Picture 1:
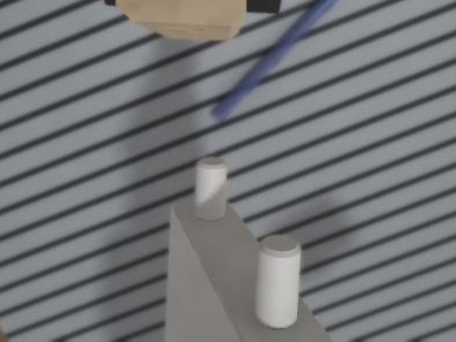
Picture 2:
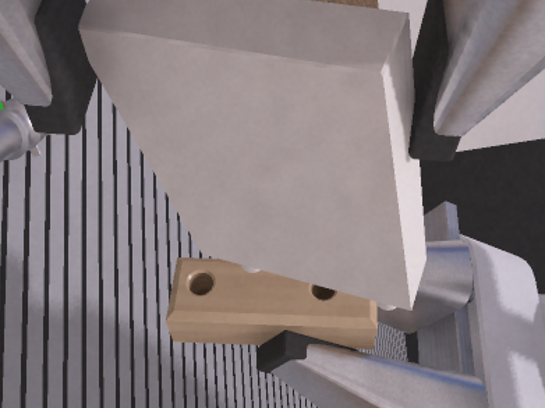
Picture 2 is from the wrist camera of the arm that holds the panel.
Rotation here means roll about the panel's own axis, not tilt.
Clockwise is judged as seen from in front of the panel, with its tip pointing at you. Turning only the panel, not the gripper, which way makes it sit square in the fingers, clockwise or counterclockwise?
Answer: clockwise
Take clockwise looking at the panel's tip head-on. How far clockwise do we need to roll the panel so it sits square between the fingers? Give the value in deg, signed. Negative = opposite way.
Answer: 18
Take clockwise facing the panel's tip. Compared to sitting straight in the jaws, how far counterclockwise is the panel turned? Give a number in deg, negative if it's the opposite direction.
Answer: 18
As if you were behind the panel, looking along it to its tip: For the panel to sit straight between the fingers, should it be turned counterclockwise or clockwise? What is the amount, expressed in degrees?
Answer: counterclockwise, 18°
